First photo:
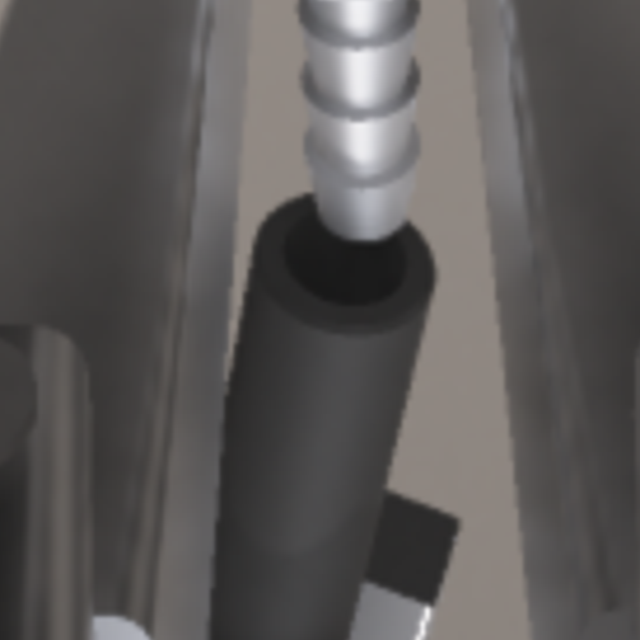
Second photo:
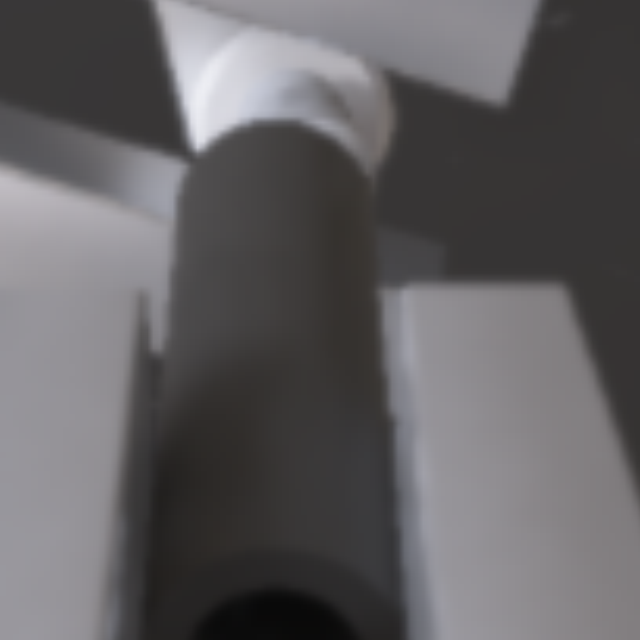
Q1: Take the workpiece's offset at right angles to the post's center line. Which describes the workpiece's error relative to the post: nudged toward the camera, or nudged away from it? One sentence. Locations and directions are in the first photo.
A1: It's nudged toward the camera.
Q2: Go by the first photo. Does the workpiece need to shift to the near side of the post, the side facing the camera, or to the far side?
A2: far
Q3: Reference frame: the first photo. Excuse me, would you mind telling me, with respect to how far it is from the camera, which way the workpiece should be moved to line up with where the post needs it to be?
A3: Farther from the camera
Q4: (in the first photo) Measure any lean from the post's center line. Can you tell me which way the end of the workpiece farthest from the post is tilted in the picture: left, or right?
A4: Left
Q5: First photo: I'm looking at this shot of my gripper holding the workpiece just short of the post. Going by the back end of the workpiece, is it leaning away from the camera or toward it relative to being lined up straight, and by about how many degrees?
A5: Toward the camera, 2°
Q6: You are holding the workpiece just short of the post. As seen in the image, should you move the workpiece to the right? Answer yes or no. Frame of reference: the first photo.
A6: Yes
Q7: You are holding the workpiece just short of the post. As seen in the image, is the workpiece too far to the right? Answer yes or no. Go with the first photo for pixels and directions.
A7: No
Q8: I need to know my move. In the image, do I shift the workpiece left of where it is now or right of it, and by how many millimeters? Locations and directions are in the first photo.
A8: Right of it, 1 mm
